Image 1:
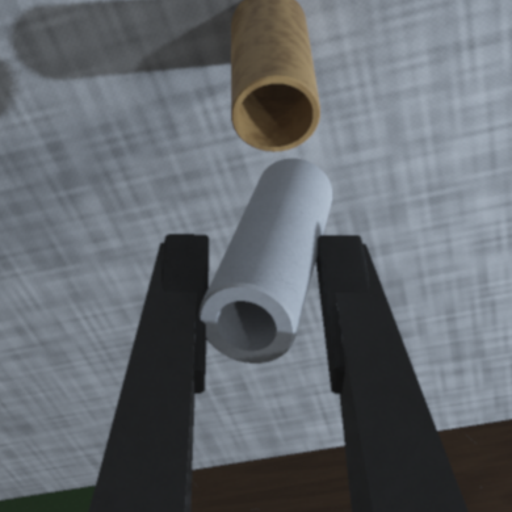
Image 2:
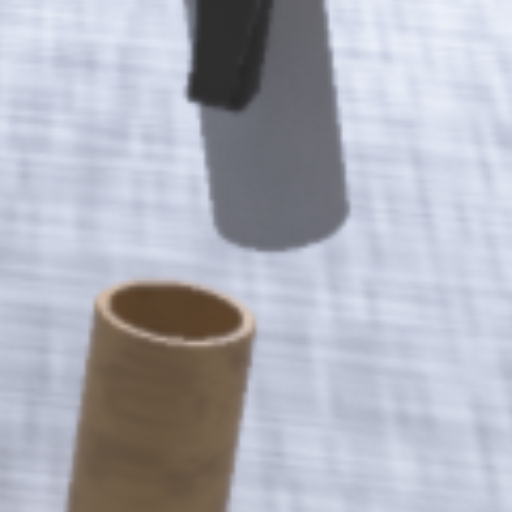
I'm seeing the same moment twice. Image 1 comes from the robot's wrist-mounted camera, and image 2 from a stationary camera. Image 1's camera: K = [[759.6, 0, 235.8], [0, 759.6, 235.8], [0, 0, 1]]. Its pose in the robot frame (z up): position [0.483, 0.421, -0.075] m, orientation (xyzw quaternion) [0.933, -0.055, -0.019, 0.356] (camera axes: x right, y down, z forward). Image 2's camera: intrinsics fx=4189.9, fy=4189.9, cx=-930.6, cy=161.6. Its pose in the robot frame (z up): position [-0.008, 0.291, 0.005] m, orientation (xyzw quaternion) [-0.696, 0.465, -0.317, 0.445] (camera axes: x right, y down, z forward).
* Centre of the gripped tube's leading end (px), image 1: [294, 192]
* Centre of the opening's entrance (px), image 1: [275, 116]
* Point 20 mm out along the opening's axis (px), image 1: [280, 171]
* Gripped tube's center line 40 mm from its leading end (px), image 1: [256, 298]
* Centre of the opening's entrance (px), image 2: [175, 311]
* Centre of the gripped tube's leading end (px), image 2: [281, 214]
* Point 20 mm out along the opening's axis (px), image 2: [197, 164]
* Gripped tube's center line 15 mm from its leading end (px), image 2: [268, 111]
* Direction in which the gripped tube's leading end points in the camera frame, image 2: [0.24, 0.83, 0.50]
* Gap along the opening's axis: 14 mm
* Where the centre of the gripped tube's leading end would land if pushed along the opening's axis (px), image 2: [264, 318]
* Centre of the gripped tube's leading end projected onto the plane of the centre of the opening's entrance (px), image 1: [290, 153]
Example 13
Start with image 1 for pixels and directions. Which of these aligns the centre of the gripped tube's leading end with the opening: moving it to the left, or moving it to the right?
Left
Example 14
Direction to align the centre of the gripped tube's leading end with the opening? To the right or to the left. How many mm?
Left, 3 mm
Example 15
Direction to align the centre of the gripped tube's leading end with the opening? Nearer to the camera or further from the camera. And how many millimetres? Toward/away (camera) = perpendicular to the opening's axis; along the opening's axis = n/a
Nearer, 10 mm
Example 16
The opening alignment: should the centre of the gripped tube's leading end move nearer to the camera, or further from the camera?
Nearer
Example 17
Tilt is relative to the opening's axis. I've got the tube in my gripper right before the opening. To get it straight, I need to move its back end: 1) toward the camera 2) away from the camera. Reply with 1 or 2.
2
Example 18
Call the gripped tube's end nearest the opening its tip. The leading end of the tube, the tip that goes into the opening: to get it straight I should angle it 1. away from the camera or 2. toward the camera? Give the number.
2
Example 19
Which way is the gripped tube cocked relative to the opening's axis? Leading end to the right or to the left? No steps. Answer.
Right
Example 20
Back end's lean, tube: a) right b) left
b
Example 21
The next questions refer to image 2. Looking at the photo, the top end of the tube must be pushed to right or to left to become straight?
right
